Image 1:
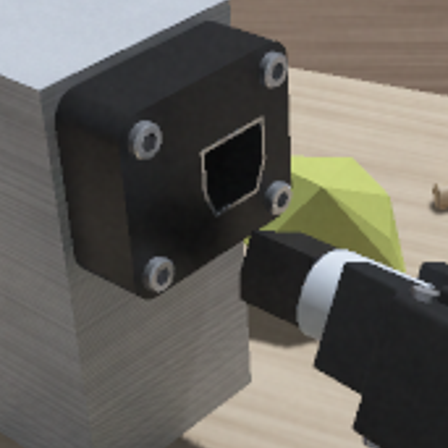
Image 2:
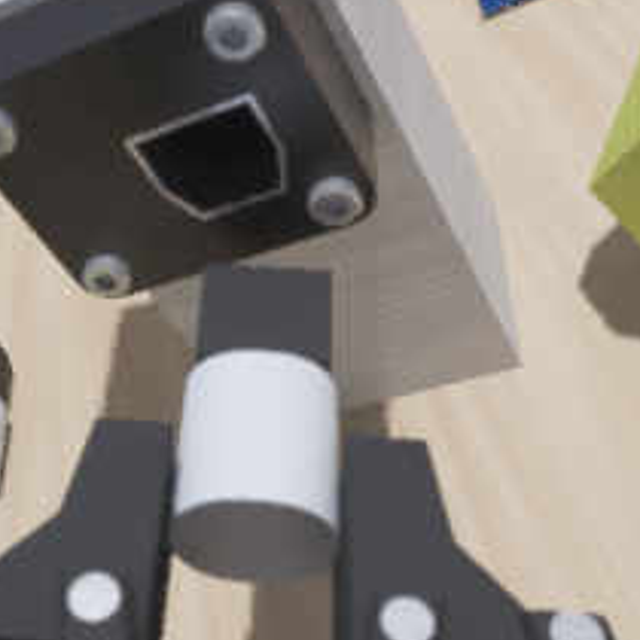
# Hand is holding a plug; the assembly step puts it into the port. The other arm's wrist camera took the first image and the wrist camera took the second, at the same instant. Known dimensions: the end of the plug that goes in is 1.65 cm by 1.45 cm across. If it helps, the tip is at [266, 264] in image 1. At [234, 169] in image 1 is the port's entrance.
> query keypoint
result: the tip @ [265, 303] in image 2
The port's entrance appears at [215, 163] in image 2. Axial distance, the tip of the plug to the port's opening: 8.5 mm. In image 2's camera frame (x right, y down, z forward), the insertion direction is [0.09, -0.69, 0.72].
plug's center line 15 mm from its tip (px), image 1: [324, 291]
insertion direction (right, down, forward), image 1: [-0.75, -0.35, 0.56]
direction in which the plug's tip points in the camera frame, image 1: [-0.75, -0.35, 0.56]
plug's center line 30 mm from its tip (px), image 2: [255, 495]
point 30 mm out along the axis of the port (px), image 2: [195, 338]
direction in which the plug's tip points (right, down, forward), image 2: [0.09, -0.69, 0.72]
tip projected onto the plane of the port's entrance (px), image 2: [268, 258]
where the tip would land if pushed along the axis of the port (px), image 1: [234, 250]
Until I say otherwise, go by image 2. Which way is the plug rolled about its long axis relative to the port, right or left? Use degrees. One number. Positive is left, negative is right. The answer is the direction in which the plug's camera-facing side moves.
-28
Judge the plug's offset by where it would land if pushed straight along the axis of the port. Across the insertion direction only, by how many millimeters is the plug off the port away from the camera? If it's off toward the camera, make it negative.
+16.7 mm
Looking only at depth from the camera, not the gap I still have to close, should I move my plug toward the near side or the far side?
Toward the near side.
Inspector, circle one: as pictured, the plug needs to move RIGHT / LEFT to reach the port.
Left
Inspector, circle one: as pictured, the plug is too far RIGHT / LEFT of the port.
Right
